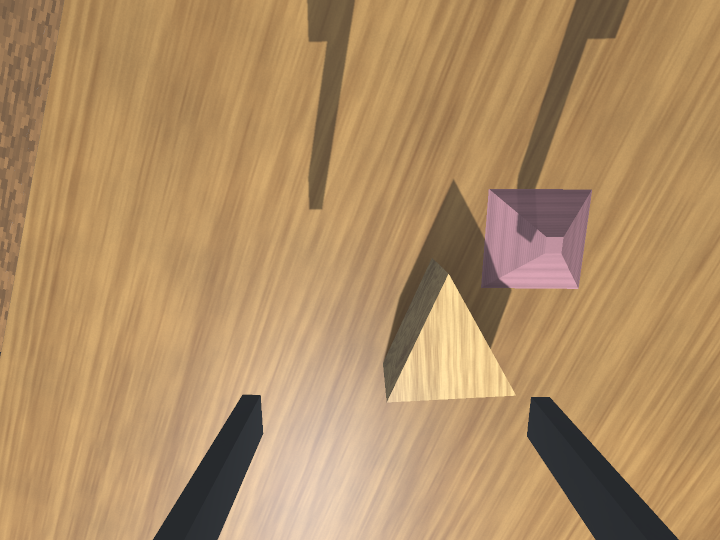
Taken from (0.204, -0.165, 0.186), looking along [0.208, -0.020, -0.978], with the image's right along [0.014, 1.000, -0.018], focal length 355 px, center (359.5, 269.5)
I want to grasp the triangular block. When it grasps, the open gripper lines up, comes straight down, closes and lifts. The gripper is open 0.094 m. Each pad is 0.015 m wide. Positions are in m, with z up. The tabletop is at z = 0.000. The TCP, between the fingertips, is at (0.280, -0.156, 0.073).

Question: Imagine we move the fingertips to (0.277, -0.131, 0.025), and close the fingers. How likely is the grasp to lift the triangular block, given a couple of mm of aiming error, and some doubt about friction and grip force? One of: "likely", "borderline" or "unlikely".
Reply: borderline

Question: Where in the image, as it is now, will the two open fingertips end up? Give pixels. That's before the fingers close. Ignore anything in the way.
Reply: (340, 347) and (535, 348)

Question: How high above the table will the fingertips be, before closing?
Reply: 0.025 m
